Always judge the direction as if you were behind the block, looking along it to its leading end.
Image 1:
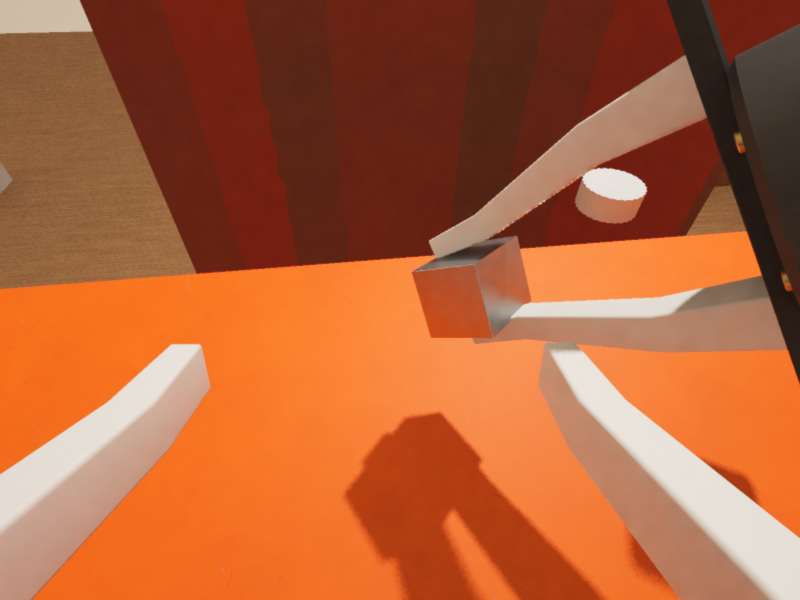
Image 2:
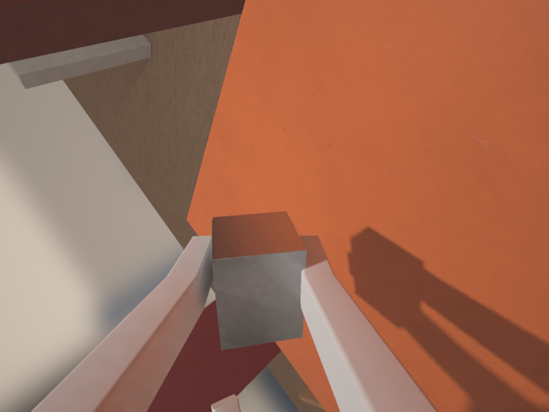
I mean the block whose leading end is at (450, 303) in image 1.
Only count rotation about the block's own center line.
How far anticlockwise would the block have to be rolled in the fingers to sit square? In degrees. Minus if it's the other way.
-11
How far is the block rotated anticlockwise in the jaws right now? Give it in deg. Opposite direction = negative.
11
